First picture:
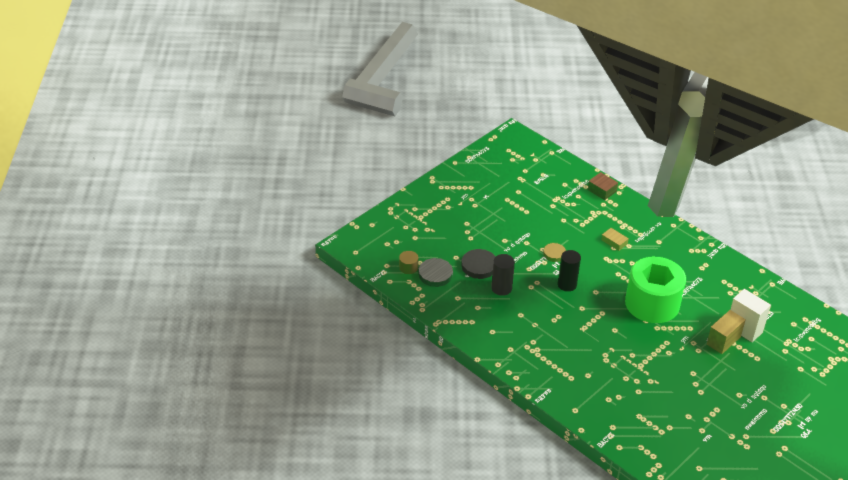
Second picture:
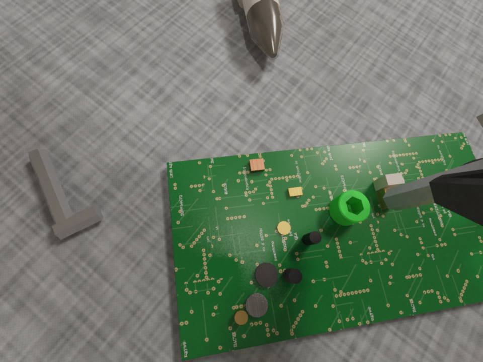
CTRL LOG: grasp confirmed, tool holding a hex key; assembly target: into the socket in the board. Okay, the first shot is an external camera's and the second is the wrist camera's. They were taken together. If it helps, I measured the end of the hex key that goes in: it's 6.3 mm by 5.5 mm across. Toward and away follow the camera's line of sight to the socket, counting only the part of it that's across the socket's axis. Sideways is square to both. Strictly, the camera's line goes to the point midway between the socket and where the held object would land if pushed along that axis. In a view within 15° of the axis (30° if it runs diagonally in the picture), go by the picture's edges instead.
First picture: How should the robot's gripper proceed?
Tilt the hex key's rear end 5 degrees left and 7 degrees farther from the camera, pivoting on its tip. Turn it 16 degrees clockwise, as seen from its rear end. Move the hex key 0.17 cm right and 0.22 cm farther from the camera. Then push it straight in.
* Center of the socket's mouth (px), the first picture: (658, 274)
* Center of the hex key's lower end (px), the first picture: (663, 207)
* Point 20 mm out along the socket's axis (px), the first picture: (673, 202)
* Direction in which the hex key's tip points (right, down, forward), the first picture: [-0.07, 0.63, 0.77]
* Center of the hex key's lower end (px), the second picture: (392, 199)
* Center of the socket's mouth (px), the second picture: (354, 205)
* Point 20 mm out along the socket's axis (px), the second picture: (390, 190)
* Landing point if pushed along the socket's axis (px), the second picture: (355, 213)
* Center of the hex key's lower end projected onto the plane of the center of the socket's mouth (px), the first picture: (648, 280)
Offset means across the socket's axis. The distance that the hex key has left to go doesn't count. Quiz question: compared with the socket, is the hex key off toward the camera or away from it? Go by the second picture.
Toward it
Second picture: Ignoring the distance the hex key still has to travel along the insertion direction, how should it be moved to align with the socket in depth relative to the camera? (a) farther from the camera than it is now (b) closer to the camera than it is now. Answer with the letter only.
a
